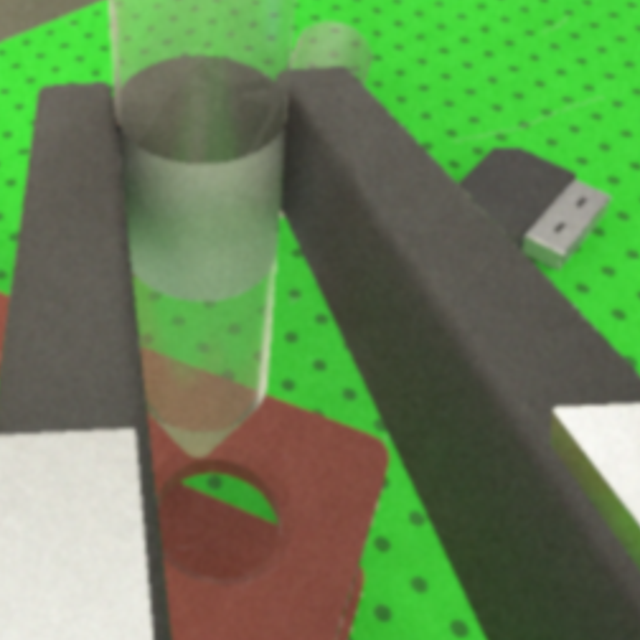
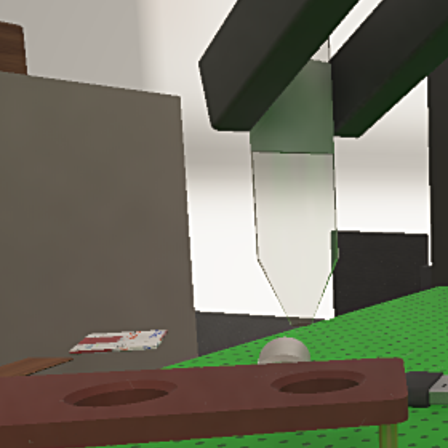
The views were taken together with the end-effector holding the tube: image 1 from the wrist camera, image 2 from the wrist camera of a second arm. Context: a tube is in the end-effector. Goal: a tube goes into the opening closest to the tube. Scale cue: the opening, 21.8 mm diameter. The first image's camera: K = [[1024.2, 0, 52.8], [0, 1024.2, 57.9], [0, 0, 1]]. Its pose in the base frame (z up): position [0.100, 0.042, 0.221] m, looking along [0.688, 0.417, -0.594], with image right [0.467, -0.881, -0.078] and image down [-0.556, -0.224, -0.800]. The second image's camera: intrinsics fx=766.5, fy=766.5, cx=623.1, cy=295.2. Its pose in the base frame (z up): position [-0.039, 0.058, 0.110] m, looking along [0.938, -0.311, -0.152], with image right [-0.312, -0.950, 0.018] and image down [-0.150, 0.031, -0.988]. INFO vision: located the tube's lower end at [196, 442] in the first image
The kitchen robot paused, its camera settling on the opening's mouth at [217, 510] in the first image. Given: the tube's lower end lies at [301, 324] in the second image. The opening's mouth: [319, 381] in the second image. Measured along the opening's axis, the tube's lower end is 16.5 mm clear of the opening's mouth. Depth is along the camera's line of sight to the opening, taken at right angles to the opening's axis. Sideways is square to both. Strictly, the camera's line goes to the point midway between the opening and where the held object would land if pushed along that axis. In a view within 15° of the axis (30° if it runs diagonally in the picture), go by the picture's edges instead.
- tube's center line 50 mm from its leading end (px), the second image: [292, 145]
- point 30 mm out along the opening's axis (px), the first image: [221, 406]
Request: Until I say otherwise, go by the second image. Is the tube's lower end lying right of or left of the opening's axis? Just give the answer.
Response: left
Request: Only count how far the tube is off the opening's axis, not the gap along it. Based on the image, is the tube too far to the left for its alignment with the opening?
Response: Yes
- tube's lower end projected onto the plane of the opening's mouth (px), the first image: [196, 497]
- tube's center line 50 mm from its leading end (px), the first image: [198, 231]
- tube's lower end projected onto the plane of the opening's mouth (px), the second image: [304, 381]
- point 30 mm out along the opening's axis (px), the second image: [314, 277]
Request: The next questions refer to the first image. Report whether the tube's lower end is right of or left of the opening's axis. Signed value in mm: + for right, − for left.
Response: -3.7
